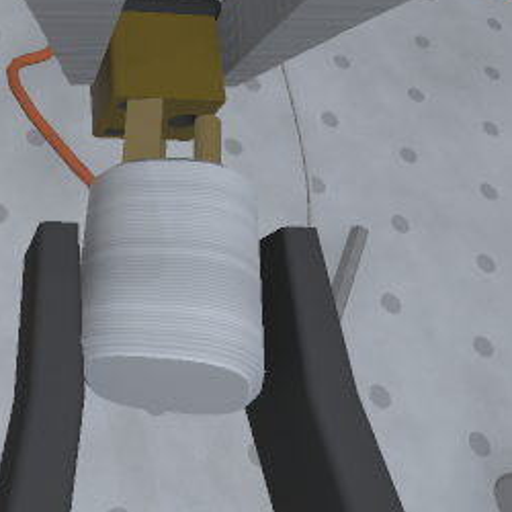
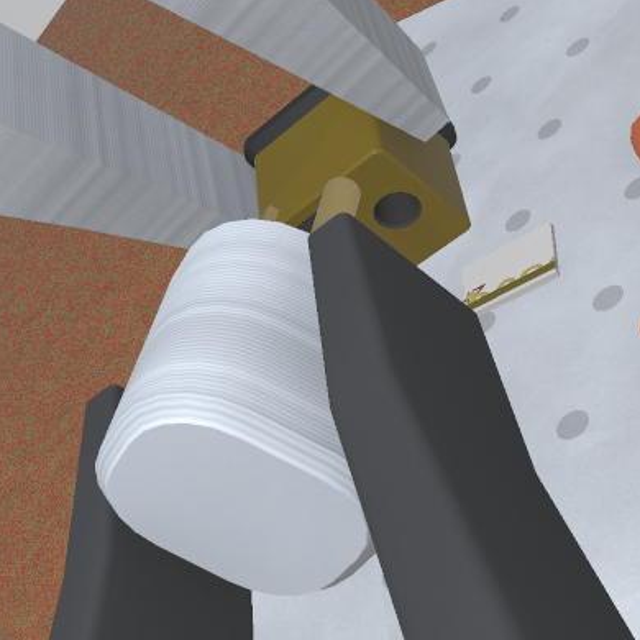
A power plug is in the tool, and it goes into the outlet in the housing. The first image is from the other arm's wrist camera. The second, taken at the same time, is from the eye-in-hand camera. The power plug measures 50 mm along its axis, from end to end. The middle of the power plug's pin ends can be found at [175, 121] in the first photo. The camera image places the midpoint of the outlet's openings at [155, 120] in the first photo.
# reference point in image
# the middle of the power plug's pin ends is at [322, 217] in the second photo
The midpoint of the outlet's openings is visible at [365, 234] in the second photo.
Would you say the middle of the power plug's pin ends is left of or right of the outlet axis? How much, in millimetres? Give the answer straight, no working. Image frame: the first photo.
Right, 3.7 mm
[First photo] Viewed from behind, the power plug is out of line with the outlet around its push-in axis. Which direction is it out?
Counterclockwise
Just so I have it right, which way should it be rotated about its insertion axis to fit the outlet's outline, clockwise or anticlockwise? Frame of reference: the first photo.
Clockwise
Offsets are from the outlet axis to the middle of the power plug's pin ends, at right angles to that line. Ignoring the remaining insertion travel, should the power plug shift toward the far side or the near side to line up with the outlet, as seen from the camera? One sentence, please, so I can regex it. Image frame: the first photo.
It should shift toward the far side.
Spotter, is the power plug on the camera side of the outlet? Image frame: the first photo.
Yes
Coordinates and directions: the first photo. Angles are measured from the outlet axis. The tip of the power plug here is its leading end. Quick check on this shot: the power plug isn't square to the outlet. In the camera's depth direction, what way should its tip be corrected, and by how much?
Toward the camera, 15°
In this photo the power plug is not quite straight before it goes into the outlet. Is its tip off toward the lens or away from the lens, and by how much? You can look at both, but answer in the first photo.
Away from the lens, 15°
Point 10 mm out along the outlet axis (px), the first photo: [160, 165]
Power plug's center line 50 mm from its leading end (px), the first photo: [164, 387]
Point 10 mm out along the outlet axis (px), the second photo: [373, 282]
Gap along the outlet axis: 4.7 mm
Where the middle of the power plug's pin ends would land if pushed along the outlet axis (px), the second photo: [319, 195]
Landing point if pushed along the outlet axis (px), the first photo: [173, 98]
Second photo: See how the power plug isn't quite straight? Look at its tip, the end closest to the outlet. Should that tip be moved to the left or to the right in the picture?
Left
